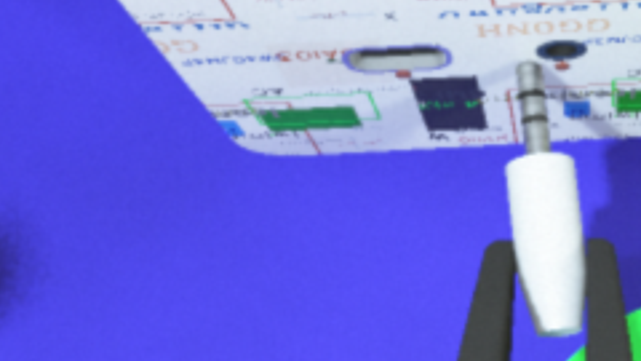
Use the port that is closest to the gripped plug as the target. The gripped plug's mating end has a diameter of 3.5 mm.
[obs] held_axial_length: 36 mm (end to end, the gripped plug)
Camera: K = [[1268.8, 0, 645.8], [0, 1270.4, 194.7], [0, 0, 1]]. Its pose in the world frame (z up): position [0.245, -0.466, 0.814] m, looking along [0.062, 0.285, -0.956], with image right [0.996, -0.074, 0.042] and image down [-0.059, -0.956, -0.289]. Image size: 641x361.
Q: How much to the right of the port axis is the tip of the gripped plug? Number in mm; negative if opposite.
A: -4
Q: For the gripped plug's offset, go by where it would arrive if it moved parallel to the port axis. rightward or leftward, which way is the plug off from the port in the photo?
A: leftward
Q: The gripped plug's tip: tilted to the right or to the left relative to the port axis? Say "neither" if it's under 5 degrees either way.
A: neither
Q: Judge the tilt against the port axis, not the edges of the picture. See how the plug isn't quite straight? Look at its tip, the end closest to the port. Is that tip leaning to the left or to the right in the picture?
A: Left
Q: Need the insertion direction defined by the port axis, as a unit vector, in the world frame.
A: [0.00, 1.00, 0.00]
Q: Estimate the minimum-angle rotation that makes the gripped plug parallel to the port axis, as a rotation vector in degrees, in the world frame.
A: [0, 0, -3]
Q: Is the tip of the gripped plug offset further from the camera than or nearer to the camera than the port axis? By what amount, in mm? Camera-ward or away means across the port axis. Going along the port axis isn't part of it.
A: further, 4 mm
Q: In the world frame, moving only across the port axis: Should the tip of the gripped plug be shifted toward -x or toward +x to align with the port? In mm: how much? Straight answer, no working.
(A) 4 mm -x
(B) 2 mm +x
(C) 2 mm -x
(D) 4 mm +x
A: D
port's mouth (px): (561, 50)
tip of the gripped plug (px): (528, 64)
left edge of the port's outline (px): (545, 51)
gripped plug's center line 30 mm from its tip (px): (554, 286)
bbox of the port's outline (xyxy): [545, 43, 577, 56]
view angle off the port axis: 67 degrees
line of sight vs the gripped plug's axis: 68 degrees
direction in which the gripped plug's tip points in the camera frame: [-0.13, -0.95, 0.28]
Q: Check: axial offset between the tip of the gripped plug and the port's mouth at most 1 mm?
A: yes
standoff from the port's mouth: 0 mm
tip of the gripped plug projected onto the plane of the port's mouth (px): (528, 62)
